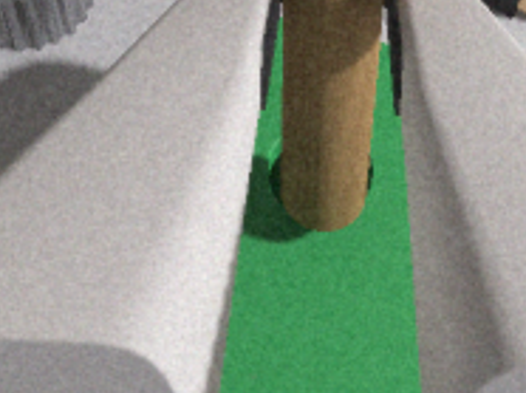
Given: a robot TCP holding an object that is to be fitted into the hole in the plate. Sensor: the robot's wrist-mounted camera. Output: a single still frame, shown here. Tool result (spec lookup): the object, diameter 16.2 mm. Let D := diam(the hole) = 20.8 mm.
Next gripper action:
Swing the object's top 6° toward the camera, pivoting on its tip. Move the object 8 mm away from the camera. Then slide it straight in.
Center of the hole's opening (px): (319, 169)
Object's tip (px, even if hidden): (323, 195)
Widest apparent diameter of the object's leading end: 74 px
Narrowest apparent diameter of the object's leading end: 66 px
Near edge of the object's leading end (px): (322, 229)
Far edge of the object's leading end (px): (324, 163)
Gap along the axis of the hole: 6 mm
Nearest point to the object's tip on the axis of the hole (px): (319, 154)
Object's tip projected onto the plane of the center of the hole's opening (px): (322, 210)
